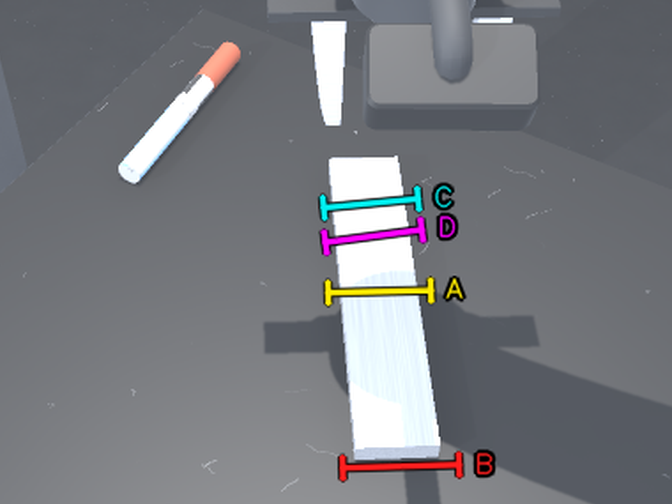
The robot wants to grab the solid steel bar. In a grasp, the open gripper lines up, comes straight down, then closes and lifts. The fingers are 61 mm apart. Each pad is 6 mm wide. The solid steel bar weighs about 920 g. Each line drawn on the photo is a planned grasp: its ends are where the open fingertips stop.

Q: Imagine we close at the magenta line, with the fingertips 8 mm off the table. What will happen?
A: It swings in the fingers, since they grip too far from its center of mass.
